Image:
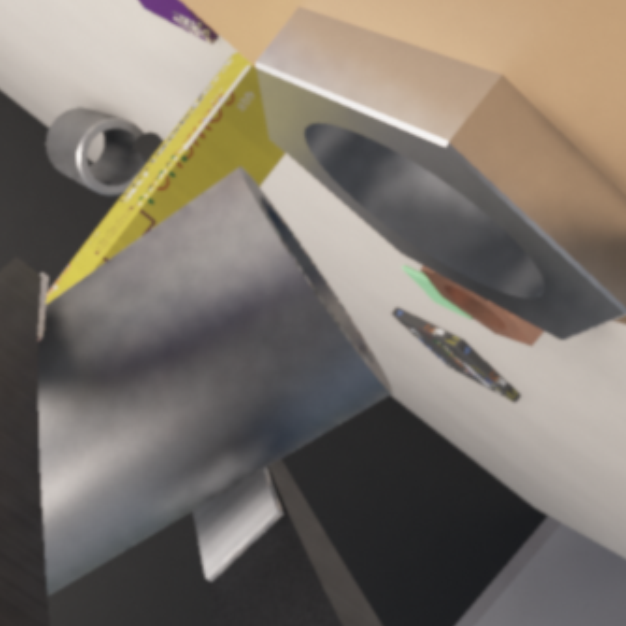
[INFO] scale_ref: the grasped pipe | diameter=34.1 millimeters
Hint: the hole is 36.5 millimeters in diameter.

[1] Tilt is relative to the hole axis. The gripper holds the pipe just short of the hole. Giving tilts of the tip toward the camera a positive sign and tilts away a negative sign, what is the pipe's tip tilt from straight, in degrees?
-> +10°
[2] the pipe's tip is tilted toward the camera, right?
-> yes
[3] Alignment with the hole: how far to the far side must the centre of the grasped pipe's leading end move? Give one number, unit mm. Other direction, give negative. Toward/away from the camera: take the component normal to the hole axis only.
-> 5.6
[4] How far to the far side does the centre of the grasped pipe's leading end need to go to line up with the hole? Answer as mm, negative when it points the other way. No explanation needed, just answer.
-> 5.6
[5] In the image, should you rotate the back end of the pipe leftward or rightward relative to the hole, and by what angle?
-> Rightward, 19°
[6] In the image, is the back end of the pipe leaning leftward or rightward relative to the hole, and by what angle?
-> Leftward, 19°
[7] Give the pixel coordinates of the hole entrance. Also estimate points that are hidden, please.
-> (418, 212)
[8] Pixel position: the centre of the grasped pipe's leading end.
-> (316, 277)
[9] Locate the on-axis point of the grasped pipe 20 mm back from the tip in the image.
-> (185, 362)
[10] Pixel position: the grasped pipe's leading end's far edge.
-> (326, 279)
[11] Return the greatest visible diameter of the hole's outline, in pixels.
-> 289
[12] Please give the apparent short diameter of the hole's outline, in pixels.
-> 69
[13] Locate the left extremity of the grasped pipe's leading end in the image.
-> (241, 167)
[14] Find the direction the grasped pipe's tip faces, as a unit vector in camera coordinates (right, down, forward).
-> [0.79, -0.54, -0.30]
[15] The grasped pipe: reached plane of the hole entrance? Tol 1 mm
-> no
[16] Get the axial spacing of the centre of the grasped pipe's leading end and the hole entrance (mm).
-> 15.2
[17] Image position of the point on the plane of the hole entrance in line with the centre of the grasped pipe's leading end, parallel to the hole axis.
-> (393, 181)
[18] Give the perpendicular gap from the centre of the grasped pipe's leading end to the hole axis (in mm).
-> 7.4
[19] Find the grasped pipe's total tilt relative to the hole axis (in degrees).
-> 21
